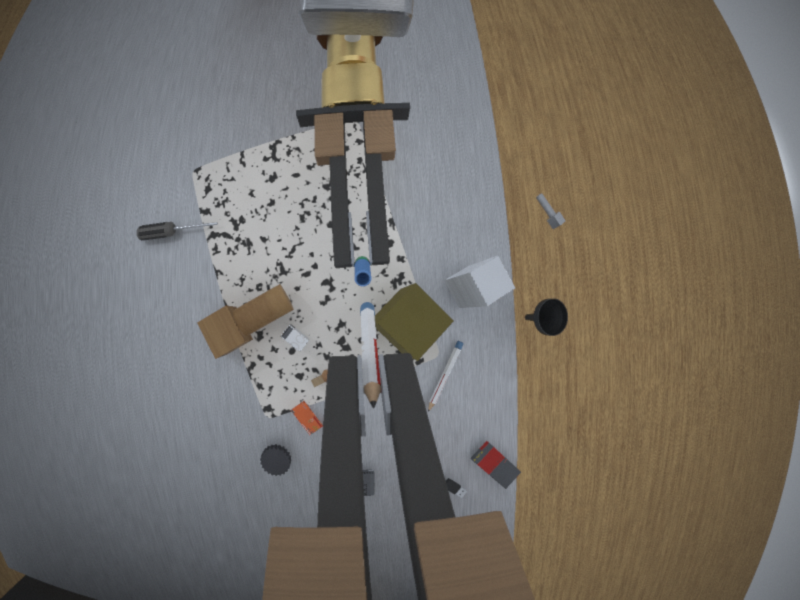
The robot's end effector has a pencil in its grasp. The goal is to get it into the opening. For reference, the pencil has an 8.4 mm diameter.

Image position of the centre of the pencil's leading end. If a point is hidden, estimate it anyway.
(367, 307)
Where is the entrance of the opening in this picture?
(362, 278)
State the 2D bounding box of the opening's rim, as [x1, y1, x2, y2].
[356, 272, 369, 285]
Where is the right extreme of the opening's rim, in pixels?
(369, 278)
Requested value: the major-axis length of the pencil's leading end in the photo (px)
11
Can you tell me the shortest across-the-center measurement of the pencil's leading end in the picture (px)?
10
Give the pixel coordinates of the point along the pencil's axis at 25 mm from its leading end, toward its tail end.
(368, 327)
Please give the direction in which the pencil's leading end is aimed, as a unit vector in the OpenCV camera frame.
[-0.12, -0.40, 0.91]
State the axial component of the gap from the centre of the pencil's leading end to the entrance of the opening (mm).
29.6
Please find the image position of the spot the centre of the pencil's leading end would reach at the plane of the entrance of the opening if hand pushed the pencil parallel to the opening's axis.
(365, 289)
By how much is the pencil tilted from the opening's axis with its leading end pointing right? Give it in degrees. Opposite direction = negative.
0
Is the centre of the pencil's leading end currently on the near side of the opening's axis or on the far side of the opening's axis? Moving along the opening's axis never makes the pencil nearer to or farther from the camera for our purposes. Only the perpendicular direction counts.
far side
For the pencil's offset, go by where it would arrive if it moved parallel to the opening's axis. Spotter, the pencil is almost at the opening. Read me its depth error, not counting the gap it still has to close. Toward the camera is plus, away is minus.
-7.4 mm
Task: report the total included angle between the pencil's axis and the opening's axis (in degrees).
0
